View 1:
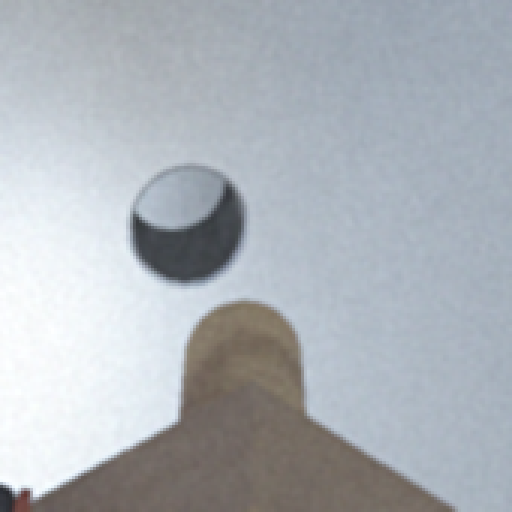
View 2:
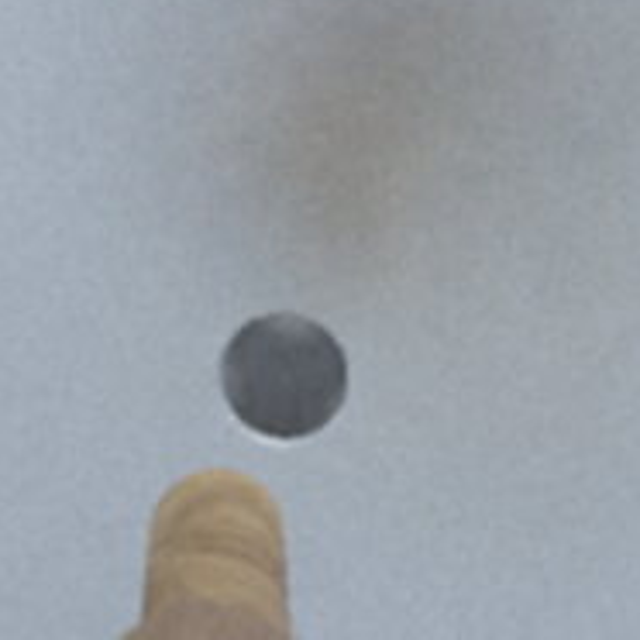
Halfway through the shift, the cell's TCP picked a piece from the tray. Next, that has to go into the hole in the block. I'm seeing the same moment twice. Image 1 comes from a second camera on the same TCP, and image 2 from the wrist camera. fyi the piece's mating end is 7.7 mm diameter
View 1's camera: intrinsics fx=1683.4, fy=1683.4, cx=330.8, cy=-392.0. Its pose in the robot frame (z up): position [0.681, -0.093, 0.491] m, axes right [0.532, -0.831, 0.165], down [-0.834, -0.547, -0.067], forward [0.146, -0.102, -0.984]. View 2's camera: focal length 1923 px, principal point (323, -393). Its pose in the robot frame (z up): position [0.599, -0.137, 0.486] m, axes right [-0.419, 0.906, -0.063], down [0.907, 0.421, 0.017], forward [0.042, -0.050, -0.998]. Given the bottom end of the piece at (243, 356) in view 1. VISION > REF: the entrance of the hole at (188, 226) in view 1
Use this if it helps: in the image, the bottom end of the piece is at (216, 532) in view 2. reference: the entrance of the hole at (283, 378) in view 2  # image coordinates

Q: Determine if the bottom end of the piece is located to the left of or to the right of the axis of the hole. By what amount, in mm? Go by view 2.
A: Left, 2.0 mm

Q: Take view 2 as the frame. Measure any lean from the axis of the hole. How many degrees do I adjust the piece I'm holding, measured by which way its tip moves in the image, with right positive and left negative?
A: 5.6°

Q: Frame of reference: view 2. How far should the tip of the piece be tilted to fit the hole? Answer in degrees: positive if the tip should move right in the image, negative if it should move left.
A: +5.6°

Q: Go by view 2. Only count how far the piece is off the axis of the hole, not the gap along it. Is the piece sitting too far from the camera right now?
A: No

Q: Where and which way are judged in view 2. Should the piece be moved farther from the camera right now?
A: Yes

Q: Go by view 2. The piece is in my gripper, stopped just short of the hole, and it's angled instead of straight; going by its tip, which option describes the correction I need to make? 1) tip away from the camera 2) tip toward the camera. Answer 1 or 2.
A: 2

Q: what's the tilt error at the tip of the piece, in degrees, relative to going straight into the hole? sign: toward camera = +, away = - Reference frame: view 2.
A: -4.2°
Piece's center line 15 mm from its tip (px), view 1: (241, 467)
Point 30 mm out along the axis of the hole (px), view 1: (228, 371)
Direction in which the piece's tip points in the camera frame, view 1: [-0.05, 0.03, 1.00]
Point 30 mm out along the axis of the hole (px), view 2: (236, 613)
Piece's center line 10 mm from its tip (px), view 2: (215, 620)
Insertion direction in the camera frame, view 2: [0.06, -0.02, 1.00]
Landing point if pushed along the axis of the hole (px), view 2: (257, 360)
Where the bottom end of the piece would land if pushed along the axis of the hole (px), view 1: (208, 244)

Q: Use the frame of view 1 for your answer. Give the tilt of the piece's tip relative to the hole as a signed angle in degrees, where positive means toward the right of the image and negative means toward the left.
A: +7.0°

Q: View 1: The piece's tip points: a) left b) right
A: b

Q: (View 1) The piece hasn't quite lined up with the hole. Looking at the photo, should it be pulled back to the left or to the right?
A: It should be pulled back to the left.

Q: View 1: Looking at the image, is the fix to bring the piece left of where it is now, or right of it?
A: The fix is to bring it left.
